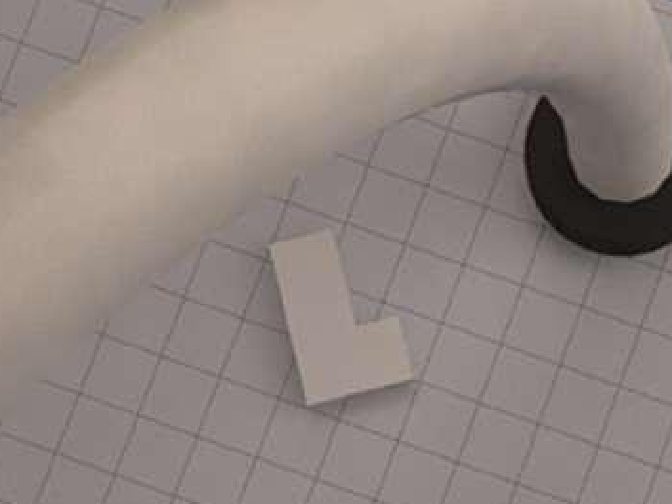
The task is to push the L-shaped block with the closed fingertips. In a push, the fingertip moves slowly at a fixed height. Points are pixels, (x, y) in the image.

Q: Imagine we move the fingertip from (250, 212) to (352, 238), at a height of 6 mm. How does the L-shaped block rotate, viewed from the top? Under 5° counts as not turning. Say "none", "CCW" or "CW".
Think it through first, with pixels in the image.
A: In the image, it goes mostly right.
The center of mass is at (334, 325).
The push's line passes above the center of mass.
Pushing right, above the center of mass, turns it clockwise.
Answer: CW
